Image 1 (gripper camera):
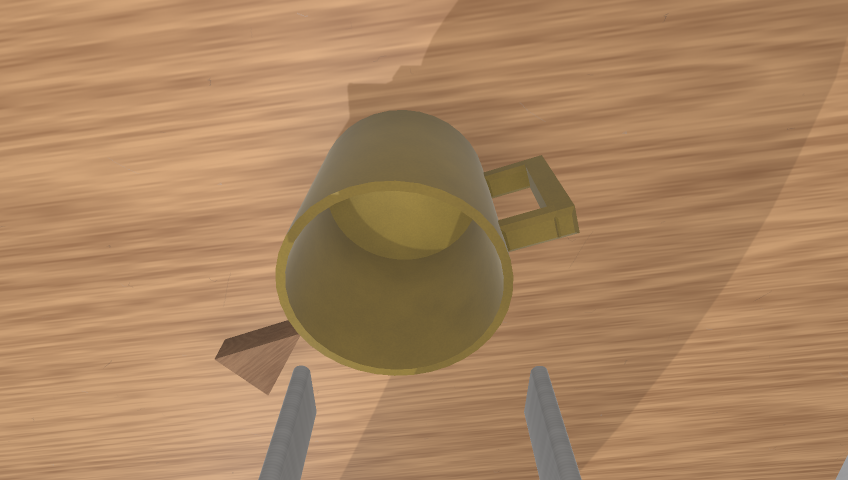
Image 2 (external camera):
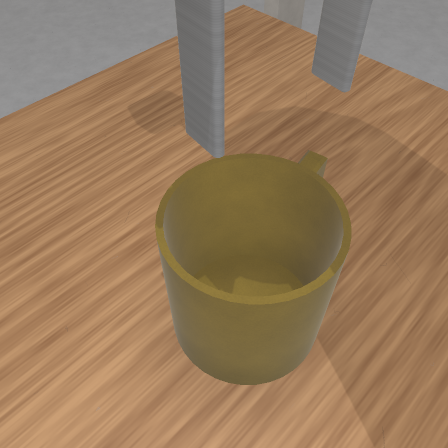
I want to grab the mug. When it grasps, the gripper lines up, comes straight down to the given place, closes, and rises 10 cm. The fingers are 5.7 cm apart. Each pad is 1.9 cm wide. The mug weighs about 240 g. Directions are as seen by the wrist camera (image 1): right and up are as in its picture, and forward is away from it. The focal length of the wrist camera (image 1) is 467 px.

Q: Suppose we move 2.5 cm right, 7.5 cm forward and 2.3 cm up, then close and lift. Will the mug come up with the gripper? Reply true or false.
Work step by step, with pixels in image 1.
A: Open fingertips: (414, 279) and (547, 279)
Their height above the table: 6.2 cm
Way in: clear.
The fingers overlap it by 2.6 cm from their tips.
Width at the pads: 0.9 cm
Once gripped, the pads press on it head-on.
Weight: about 240 g
Center of mass: (412, 221), 3.7 cm horizontally from the middle of where it's gripped
The pads can hold that.
Answer: true
